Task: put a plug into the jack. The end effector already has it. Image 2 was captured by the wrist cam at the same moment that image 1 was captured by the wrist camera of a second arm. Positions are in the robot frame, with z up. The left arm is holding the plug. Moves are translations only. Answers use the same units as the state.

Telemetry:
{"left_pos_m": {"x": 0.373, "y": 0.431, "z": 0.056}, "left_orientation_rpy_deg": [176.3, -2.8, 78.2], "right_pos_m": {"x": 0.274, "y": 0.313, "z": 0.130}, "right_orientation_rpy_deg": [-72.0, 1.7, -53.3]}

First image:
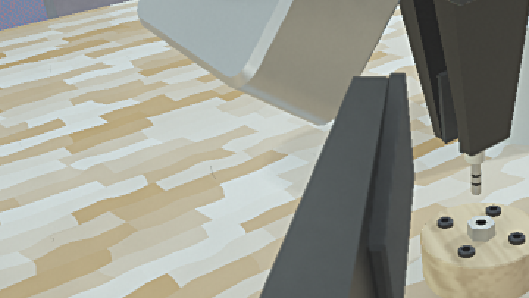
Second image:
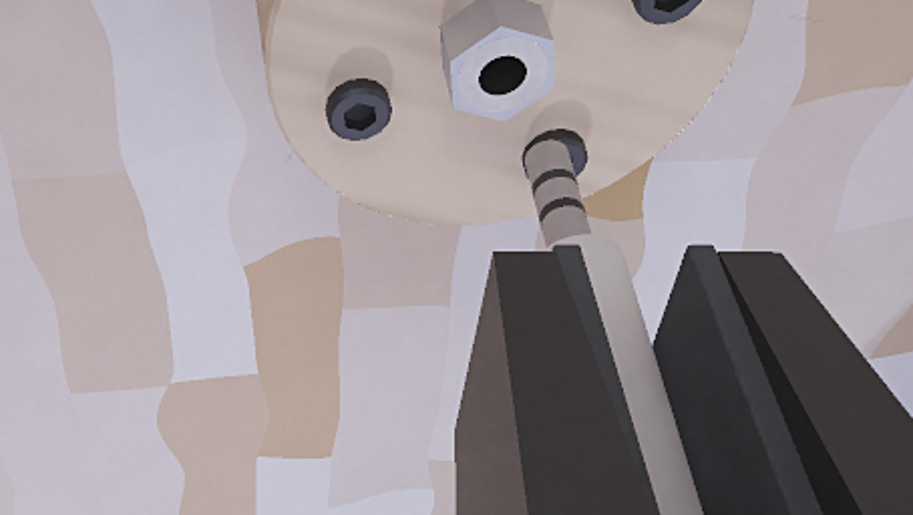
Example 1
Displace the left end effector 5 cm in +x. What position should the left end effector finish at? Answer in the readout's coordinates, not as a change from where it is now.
{"x": 0.423, "y": 0.431, "z": 0.056}
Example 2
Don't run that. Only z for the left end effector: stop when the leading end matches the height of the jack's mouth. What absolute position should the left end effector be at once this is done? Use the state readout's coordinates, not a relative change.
{"x": 0.373, "y": 0.431, "z": 0.044}
